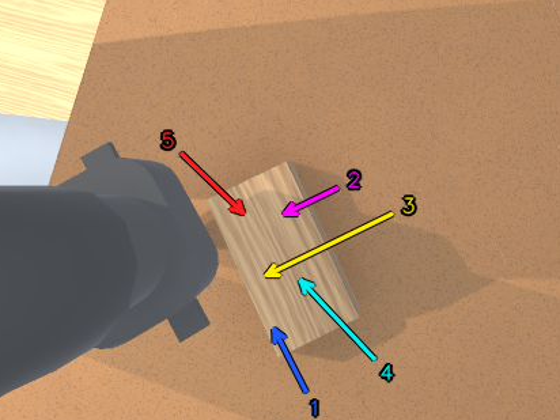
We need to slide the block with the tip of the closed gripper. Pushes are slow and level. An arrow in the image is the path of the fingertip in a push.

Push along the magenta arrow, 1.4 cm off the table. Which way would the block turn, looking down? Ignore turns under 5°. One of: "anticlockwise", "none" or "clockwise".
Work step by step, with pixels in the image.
The push goes from (337, 188) to (285, 213).
In the image, it goes mostly left.
The center of mass is at (285, 254).
The push's line passes above the center of mass.
Pushing left, above the center of mass, turns it counterclockwise.
Answer: anticlockwise
